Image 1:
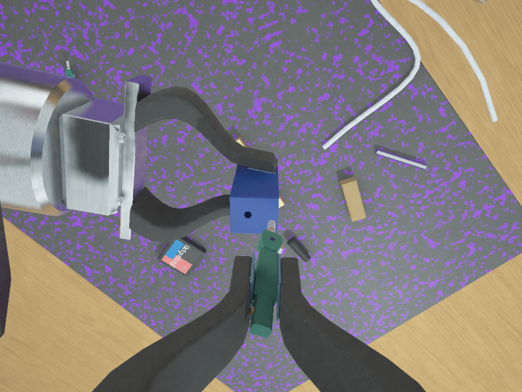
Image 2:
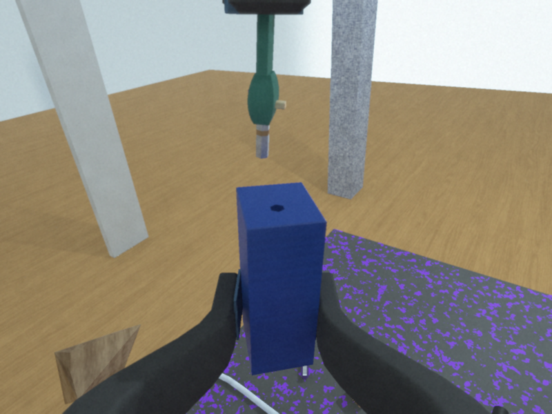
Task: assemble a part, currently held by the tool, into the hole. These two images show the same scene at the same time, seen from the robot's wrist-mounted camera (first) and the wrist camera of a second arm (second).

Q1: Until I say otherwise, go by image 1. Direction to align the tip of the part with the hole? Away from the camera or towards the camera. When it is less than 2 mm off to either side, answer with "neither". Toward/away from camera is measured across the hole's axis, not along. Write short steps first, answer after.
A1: Image 1: tip at (271, 222), hole at (247, 214)
Image 2: tip at (262, 156), hole at (277, 208)
Let g be the gap along the axis, d the offset away from image 1's camera, and s the offset to the right in image 1
s ≈ 10.8 mm
In image 1 it looks 2.1 mm out along the axis: 0.5 g + 0.87 d - 0.06 s = 2.1
In image 2 it looks 13.6 mm out along the axis: 0.87 g + 0.08 d + 0.48 s = 13.6
Solving: g = 9.9 mm, d = -2.5 mm
=> away

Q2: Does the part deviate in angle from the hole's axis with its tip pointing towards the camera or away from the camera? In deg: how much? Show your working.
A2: Tip at (271, 222)
50 mm back along its center line: (262, 311)
If it were straight, that would be at (271, 308)
The difference has a component of 3.7 px away from the camera
At about 2.48 px/mm, that's 3.7 / 2.48 = 1.5 mm
Its rear end leans asin(1.5 / 50) = 2° that way, so its tip points towards the camera
=> towards, 2°

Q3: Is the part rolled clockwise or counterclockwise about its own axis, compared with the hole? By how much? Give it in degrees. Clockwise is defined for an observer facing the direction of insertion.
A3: Hard to tell from this view: somewhere between 25° clockwise and 6° counterclockwise. A closer look or another angle would help.

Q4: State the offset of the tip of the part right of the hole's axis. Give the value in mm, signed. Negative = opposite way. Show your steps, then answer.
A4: Tip at (271, 222), hole at (247, 214)
Gap along the axis ≈ 9.8 mm
Pushed straight in, it lands at (271, 211)
Its miss has a component of 23.6 px right
Scale that way ≈ 2.18 px/mm
Offset = 23.6 / 2.18 = 10.8 mm
=> 10.8

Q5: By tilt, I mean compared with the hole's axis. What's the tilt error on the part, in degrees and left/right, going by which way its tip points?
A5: 3° right

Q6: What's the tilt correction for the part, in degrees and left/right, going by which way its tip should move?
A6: 3° left
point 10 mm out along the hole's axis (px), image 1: (246, 226)
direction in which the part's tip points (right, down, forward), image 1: [0.08, -0.48, 0.87]
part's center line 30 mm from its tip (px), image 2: (265, 27)
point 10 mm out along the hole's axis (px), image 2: (277, 171)
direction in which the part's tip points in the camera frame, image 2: [-0.05, 0.84, 0.54]
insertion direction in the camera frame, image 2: [-0.01, 0.87, 0.50]
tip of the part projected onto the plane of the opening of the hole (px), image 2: (262, 189)
